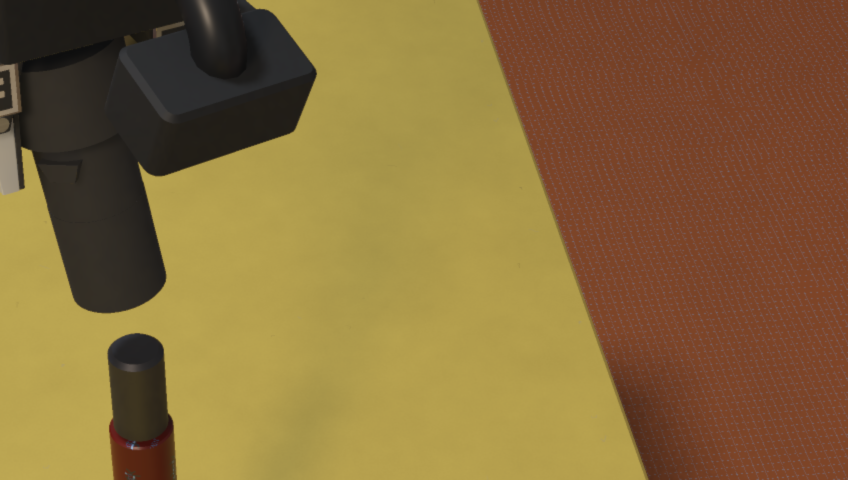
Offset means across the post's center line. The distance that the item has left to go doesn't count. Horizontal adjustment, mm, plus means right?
3 mm
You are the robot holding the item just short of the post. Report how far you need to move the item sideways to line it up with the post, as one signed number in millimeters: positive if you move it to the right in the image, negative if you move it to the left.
+3 mm
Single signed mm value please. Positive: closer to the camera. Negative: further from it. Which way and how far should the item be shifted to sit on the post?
-1
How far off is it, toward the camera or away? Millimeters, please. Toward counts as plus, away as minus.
+1 mm
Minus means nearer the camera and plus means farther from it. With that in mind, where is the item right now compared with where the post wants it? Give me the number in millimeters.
-1 mm
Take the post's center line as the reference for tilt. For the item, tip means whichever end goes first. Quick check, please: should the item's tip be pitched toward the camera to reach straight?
No
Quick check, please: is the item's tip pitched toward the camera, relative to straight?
Yes
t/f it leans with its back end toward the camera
false
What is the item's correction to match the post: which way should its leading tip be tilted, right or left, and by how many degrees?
Left, 8.5 degrees
